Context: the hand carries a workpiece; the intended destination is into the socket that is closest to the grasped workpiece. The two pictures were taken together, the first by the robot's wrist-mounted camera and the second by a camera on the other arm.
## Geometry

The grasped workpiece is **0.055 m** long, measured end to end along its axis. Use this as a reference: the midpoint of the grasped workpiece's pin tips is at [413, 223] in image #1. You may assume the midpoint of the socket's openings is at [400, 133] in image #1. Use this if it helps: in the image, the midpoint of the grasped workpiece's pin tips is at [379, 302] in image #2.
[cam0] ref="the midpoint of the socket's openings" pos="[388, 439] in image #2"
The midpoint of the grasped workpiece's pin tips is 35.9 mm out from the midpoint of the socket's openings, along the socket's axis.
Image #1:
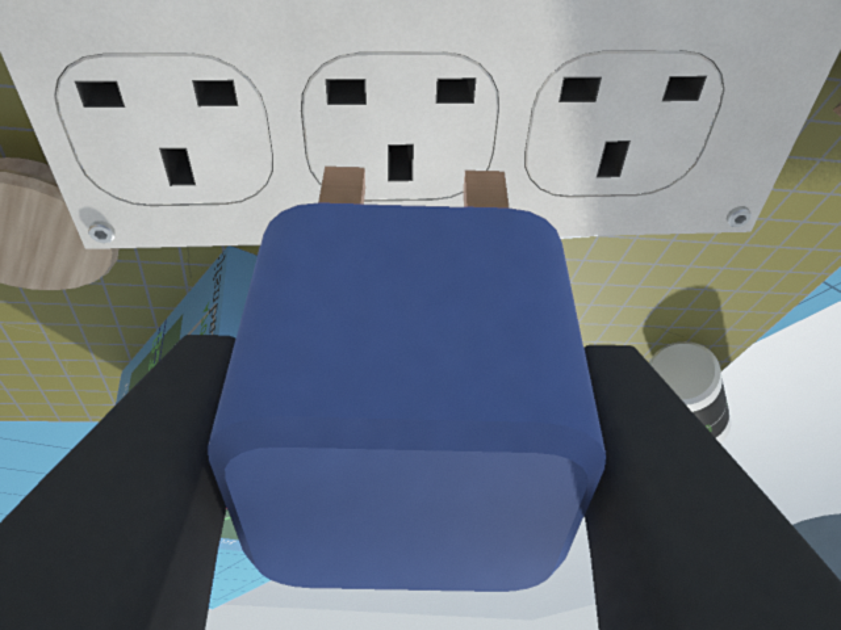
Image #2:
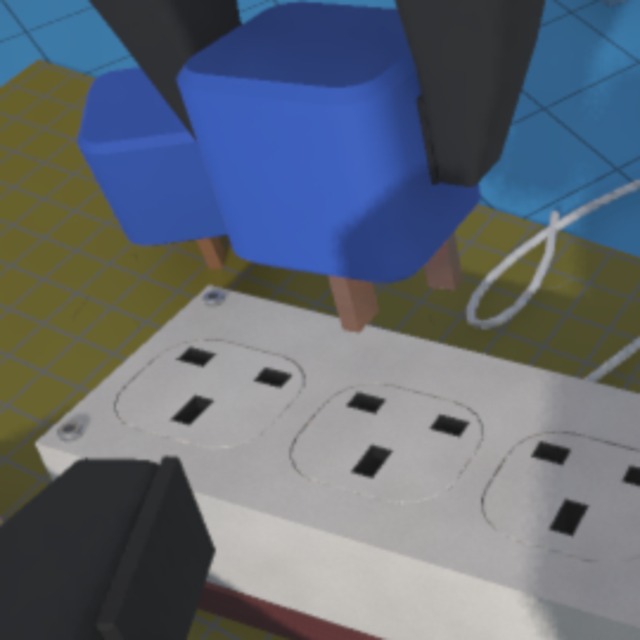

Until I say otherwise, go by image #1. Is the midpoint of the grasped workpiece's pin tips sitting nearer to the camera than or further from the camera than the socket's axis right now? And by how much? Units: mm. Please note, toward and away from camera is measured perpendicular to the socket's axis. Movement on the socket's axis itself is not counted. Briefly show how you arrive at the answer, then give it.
Image #1: tip at [413, 223], socket at [400, 133]
Image #2: tip at [379, 302], socket at [388, 439]
Let g be the gap along the axis, d the offset away from image #1's camera, and s the offset to the right in image #1
s ≈ 0.6 mm
In image #1 it looks 15.0 mm out along the axis: 0.53 g + 0.85 d = 15.0
In image #2 it looks 28.9 mm out along the axis: 0.73 g - 0.6 d - 0.33 s = 28.9
Solving: g = 35.9 mm, d = -4.8 mm
Final answer: Nearer, 4.8 mm

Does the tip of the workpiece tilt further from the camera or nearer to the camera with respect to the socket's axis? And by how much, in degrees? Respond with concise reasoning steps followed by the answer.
If it were straight, the workpiece would be seen about 39° from end-on
It's seen about 39° from end-on
Its rear end leans 39 - 39 = 0°
Final answer: 0°

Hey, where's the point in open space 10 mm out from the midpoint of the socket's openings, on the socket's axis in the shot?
[403, 160]

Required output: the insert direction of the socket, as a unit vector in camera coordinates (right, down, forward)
[-0.07, -0.73, 0.68]

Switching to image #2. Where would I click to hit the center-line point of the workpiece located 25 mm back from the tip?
[354, 195]

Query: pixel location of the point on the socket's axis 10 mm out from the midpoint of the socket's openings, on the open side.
[382, 407]

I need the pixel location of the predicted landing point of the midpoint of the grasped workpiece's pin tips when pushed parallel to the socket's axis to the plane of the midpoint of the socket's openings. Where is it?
[398, 427]

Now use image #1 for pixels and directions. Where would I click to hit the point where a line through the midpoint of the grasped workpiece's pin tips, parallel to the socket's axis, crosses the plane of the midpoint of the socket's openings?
[401, 113]
